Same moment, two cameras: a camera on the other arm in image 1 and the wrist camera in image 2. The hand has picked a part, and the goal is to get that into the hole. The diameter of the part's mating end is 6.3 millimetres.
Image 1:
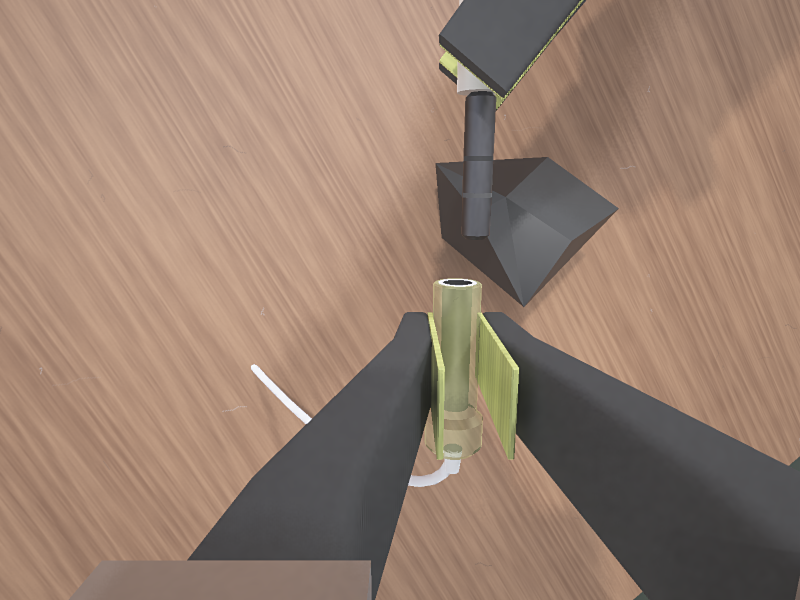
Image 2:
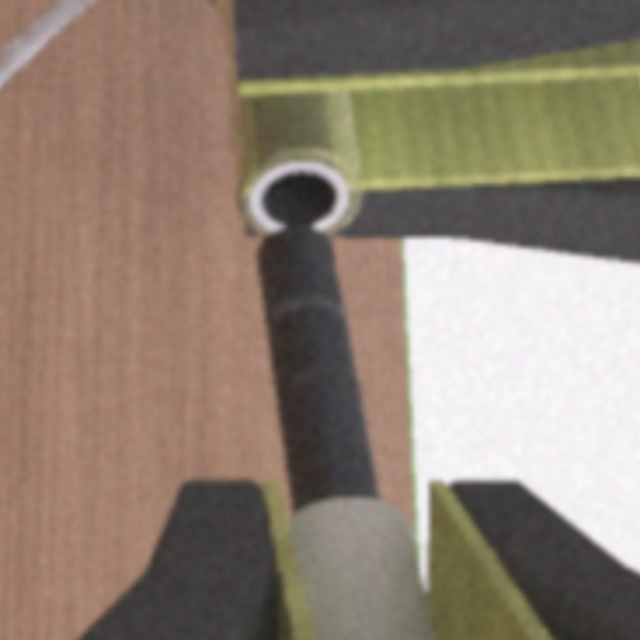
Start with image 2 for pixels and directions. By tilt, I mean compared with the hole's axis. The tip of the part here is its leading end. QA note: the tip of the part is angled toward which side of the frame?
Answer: Left
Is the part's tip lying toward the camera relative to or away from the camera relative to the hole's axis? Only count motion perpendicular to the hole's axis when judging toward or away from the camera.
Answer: Toward
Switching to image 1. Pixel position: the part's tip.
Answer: (475, 238)
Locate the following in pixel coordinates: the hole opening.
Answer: (457, 282)
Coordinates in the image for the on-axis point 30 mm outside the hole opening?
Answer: (461, 142)
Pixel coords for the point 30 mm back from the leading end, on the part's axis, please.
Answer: (481, 92)
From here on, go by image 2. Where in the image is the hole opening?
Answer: (299, 199)
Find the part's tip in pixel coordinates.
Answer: (293, 245)
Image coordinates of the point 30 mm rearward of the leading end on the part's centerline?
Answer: (342, 541)
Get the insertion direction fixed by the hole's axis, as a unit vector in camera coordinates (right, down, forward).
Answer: [-0.04, -0.74, 0.67]
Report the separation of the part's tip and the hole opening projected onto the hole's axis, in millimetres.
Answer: 10 mm
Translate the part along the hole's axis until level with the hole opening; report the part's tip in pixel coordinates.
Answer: (285, 167)
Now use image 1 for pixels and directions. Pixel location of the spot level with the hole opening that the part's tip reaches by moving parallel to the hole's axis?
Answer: (473, 281)
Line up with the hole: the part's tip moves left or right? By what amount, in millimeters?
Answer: Left, 4 mm
